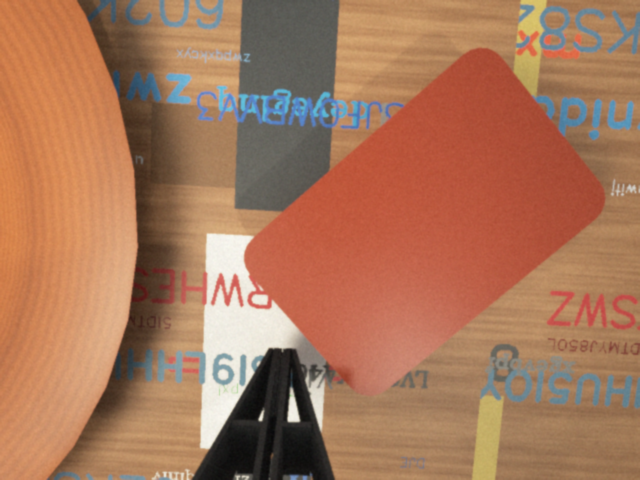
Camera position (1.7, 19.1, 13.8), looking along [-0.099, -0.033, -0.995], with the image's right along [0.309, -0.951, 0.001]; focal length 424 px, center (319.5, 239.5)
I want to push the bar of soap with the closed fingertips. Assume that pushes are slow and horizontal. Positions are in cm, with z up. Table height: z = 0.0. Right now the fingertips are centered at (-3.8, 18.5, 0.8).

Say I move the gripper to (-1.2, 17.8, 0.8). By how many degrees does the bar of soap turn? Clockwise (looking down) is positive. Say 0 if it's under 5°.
0

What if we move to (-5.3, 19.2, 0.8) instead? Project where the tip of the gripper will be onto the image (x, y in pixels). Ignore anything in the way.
(249, 402)
